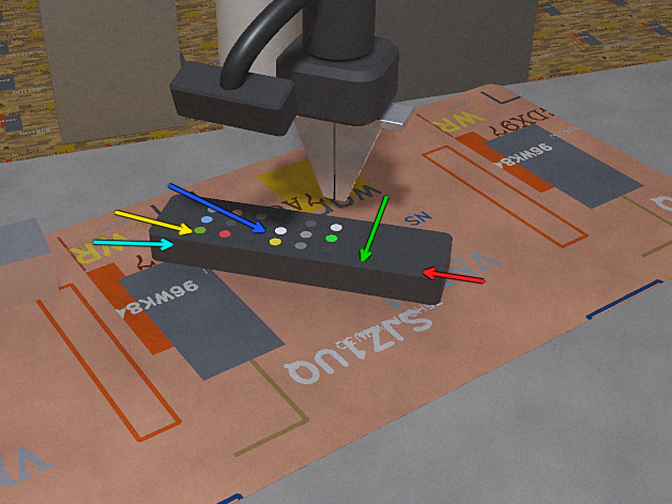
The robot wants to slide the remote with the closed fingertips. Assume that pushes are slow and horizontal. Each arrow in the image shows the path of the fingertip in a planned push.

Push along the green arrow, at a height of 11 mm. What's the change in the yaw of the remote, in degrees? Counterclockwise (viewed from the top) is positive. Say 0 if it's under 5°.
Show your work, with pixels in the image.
The push goes from [386, 197] to [362, 259].
In the image, it goes mostly down.
The center of mass is at [299, 246].
The push's line passes right of the center of mass.
Pushing down, right of the center of mass, turns it clockwise.
Answer: -18
